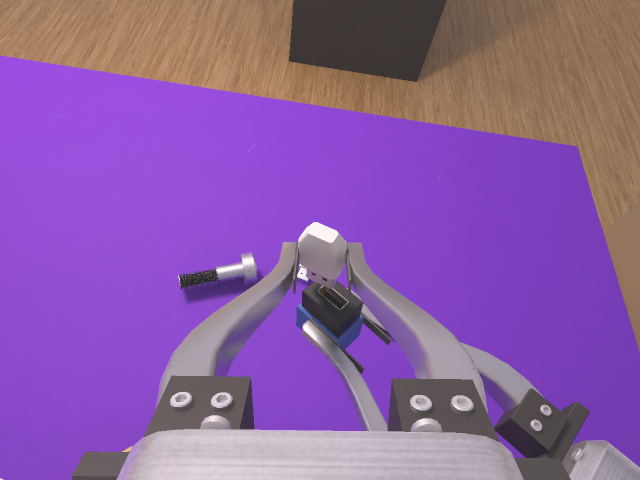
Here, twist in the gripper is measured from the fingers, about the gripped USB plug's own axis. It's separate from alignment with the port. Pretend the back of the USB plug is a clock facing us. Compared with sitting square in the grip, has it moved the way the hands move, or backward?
It has moved the way the hands move, 28°.
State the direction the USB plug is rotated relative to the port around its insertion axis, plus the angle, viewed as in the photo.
counterclockwise, 15°
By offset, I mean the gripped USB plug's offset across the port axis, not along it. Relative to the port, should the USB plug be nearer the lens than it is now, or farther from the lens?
Nearer
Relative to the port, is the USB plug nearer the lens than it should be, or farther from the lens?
Farther
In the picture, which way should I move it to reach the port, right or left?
right
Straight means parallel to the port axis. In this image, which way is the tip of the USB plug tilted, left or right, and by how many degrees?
Right, 2 degrees
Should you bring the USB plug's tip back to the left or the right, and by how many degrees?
The left, 2°
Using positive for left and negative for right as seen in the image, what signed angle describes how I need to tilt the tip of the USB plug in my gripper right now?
2°
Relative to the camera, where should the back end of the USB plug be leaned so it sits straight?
Away from the camera
